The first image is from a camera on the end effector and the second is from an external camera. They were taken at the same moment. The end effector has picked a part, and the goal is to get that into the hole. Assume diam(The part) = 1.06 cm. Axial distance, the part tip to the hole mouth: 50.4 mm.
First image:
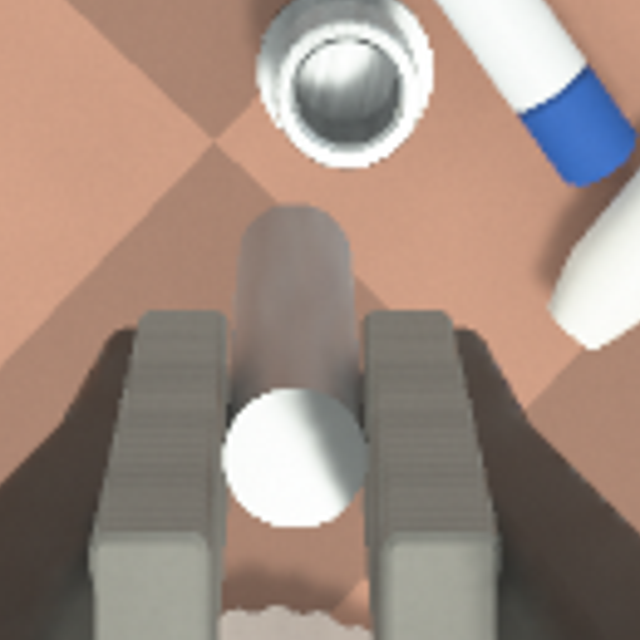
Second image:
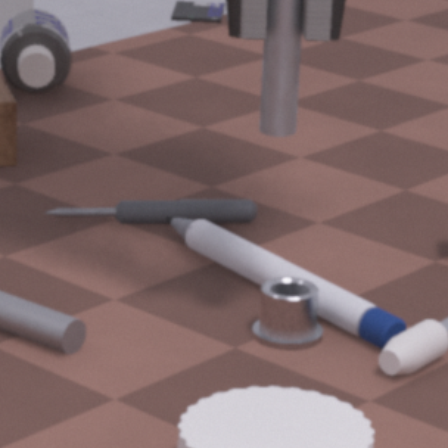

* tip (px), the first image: x=294, y=259
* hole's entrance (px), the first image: x=347, y=95
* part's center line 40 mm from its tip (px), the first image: x=295, y=446
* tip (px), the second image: x=277, y=130
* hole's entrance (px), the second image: x=290, y=287
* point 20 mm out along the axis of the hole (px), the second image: x=293, y=224
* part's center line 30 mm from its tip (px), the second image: x=283, y=30
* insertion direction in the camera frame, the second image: [-0.04, 0.93, 0.37]
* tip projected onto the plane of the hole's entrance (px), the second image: x=270, y=292
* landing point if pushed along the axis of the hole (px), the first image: x=294, y=130

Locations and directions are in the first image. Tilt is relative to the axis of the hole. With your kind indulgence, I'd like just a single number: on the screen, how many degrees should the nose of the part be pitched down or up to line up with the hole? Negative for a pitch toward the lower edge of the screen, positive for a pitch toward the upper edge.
-3°

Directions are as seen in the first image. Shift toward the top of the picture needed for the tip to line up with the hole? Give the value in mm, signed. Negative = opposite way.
4.0

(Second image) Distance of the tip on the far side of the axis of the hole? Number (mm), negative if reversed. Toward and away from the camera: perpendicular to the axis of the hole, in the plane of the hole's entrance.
-4.5
